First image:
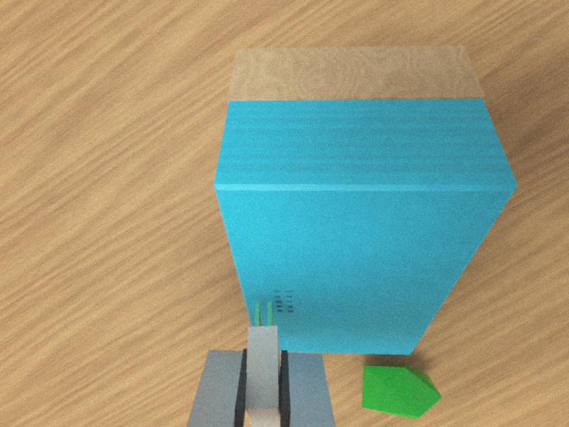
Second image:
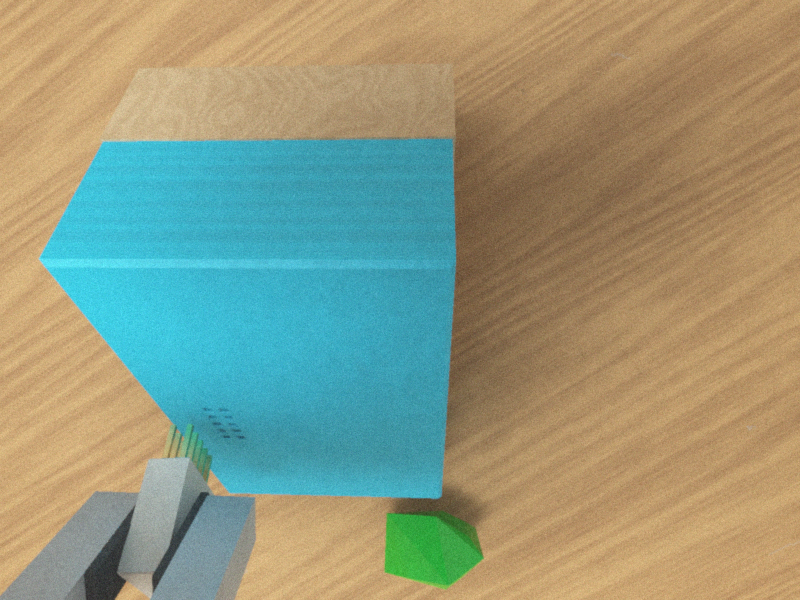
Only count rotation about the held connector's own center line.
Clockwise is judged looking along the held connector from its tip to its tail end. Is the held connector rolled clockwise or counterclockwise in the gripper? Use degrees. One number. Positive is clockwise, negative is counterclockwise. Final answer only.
5
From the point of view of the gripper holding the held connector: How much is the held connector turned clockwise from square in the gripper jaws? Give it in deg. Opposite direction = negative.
-5
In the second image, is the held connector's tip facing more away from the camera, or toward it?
Away
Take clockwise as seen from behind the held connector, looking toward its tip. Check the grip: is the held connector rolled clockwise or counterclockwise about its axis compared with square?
Counterclockwise
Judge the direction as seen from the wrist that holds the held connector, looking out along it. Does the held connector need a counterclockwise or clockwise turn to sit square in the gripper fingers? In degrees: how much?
Clockwise, 5 degrees
